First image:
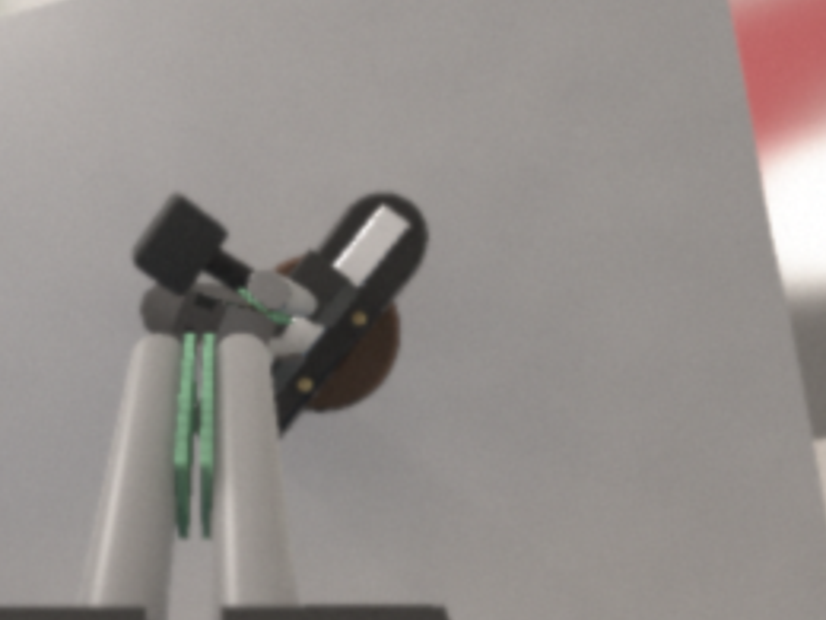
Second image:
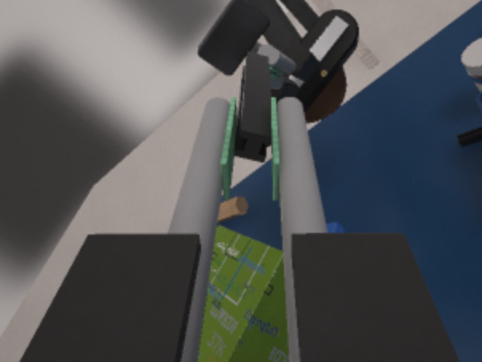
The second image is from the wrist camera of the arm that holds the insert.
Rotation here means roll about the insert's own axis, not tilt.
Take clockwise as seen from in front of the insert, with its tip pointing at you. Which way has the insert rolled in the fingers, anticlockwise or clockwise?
Anticlockwise

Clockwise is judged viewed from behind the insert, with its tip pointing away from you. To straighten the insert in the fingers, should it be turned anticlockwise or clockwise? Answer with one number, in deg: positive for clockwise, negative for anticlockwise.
-17

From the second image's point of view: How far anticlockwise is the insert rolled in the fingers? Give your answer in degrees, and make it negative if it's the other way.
-17

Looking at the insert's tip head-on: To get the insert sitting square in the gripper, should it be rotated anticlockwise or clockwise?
Clockwise

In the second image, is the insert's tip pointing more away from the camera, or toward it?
Away
